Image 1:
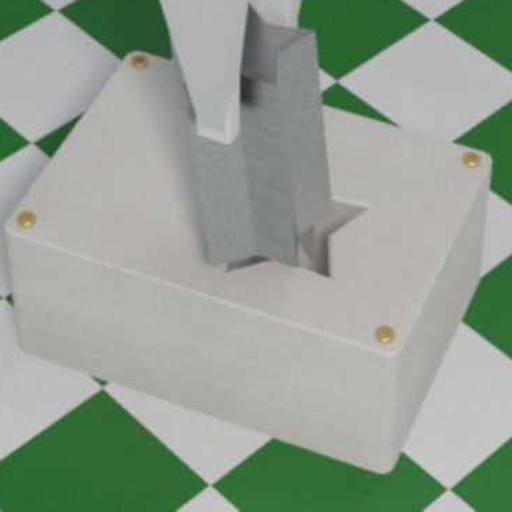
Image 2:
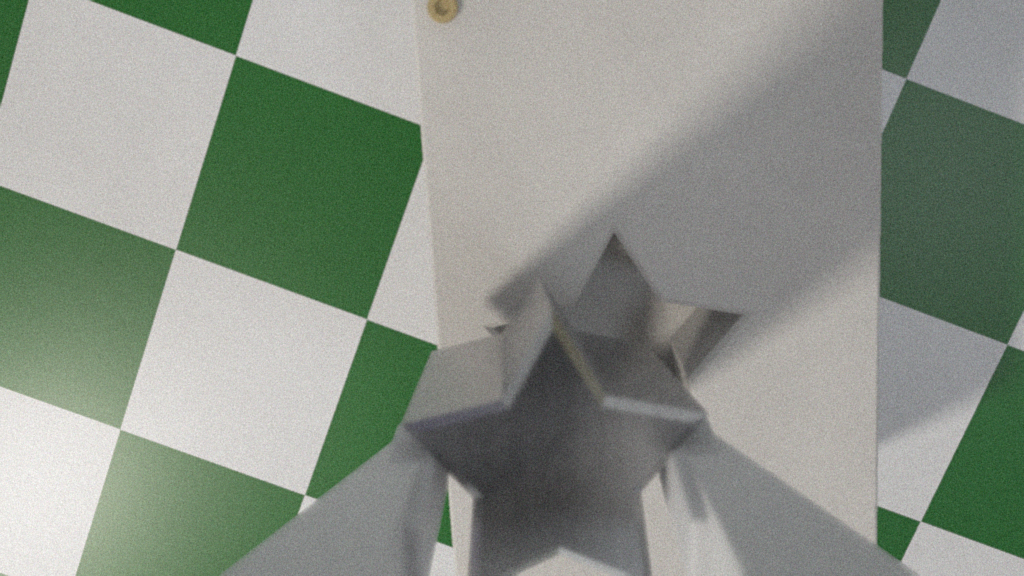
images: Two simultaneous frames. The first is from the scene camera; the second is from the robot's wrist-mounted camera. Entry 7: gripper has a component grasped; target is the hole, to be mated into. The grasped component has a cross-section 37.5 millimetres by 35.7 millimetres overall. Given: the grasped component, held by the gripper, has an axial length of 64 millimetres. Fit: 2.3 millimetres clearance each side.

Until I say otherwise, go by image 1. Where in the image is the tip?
[262, 230]

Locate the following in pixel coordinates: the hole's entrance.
[284, 219]

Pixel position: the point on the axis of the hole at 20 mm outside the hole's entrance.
[284, 169]

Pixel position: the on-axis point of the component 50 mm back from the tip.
[243, 85]

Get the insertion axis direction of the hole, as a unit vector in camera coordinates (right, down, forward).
[-0.04, 0.77, 0.64]

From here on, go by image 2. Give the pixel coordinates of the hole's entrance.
[619, 361]

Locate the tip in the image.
[539, 380]

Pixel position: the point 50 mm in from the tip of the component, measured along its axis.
[551, 444]

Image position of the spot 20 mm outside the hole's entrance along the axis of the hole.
[627, 393]

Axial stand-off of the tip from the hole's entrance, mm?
10.4 mm

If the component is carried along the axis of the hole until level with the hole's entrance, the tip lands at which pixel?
[539, 364]

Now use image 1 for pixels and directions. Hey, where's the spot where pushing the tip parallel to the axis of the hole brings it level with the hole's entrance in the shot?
[262, 256]

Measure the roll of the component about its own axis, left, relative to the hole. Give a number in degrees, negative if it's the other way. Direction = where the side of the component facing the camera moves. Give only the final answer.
1

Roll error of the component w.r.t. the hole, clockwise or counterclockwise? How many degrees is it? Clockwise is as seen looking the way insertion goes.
clockwise, 1 deg

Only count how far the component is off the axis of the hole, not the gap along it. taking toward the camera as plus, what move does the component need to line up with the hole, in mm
-13.5 mm

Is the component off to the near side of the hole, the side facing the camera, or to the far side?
near

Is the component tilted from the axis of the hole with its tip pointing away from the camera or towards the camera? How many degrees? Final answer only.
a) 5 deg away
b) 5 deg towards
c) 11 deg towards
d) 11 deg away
b

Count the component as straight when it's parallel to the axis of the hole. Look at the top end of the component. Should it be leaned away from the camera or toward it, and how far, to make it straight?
Toward the camera, 5 degrees

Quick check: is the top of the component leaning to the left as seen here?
Yes.

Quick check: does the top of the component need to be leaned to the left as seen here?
No.
